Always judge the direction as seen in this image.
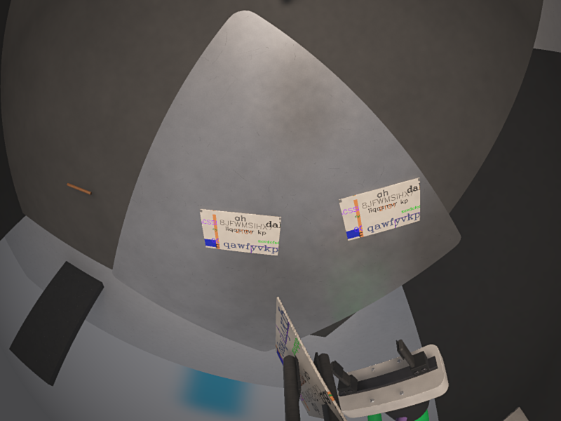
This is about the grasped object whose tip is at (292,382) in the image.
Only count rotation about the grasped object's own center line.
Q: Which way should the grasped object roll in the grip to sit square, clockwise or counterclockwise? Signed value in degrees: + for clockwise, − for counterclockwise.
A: 23
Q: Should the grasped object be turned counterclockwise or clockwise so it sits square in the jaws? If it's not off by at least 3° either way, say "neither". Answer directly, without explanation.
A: Clockwise
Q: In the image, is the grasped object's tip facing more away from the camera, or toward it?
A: Away
